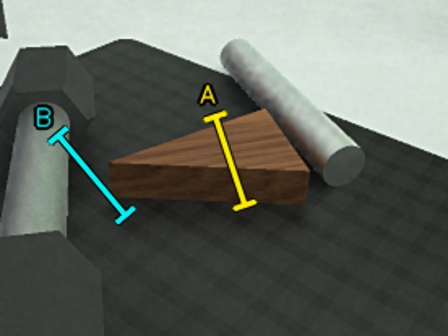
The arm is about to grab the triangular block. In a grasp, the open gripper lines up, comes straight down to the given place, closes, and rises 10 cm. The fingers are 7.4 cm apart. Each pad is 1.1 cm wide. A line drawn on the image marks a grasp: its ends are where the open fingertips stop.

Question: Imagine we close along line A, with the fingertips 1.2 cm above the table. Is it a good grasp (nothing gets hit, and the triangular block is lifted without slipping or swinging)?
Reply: Yes
